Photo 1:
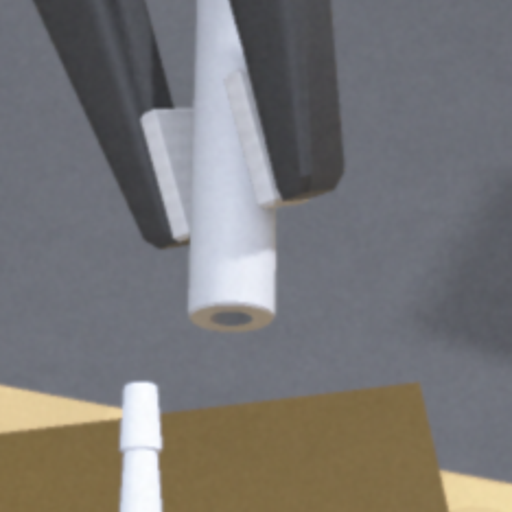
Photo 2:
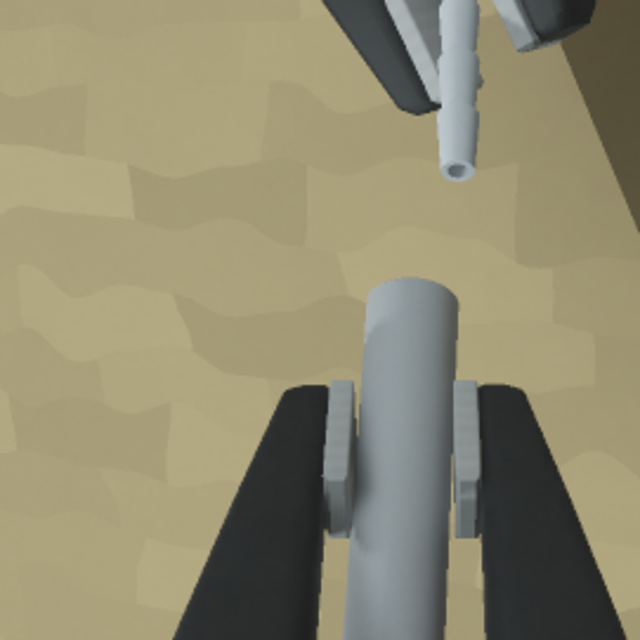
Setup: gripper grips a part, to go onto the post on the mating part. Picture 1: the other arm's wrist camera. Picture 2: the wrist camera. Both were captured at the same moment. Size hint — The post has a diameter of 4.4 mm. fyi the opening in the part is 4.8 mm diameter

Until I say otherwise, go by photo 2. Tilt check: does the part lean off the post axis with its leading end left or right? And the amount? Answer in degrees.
right, 1.5°
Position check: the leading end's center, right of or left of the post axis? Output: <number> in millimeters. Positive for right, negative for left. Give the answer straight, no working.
-4
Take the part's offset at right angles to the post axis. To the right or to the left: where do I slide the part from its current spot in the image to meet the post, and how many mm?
To the right, 4 mm
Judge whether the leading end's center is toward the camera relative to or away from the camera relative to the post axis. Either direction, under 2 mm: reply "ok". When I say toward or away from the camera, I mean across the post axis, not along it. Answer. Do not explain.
away
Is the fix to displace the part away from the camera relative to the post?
No
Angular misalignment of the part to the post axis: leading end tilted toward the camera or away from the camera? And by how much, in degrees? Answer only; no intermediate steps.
toward, 1.4°
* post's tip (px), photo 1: (140, 387)
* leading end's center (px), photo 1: (231, 318)
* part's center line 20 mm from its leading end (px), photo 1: (235, 148)
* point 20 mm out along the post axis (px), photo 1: (139, 209)
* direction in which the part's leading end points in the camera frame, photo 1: [-0.03, 0.98, -0.17]
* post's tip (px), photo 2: (457, 171)
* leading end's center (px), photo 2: (413, 300)
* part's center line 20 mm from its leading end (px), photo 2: (403, 477)
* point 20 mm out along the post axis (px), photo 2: (455, 342)
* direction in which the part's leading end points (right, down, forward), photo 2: [0.04, -0.90, 0.44]
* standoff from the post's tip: 9 mm
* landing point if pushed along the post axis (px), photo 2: (415, 228)
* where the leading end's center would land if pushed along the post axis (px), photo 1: (232, 398)
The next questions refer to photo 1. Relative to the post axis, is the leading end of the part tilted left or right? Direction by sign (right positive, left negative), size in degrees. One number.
-2.1
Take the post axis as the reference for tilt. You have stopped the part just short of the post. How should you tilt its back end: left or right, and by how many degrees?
Left, 2.1°
